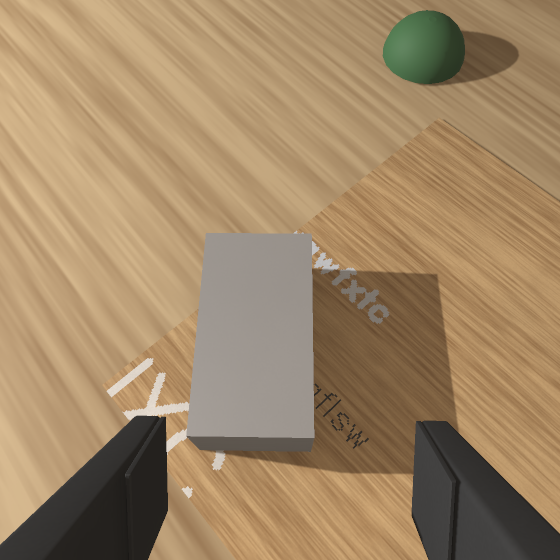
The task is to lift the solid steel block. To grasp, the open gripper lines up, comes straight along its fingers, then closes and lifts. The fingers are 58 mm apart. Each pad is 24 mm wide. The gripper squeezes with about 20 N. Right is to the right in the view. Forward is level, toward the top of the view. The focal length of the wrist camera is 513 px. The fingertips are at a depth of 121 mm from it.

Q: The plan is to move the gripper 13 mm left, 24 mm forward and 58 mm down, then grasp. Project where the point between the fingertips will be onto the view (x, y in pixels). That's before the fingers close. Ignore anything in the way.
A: (251, 417)

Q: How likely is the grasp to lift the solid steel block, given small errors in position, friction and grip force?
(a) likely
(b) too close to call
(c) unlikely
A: b

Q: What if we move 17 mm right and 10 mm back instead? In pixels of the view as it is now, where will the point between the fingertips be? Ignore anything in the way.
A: (366, 514)

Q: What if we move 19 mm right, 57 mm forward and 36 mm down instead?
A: (342, 307)

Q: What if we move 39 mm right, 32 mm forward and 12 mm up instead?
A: (449, 320)
